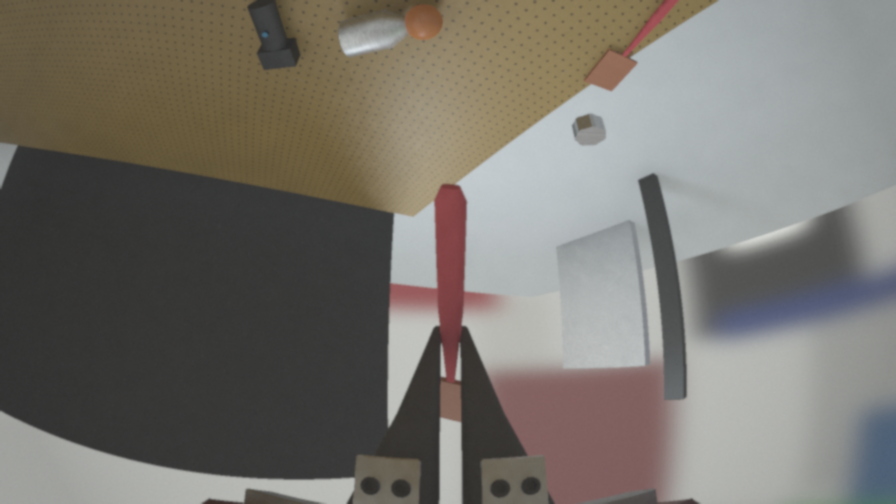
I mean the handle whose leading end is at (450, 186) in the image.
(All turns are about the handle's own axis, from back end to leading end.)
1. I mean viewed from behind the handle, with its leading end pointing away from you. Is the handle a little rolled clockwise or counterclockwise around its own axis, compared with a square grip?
counterclockwise
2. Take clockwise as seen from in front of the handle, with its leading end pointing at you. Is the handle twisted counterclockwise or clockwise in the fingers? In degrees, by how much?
clockwise, 15°
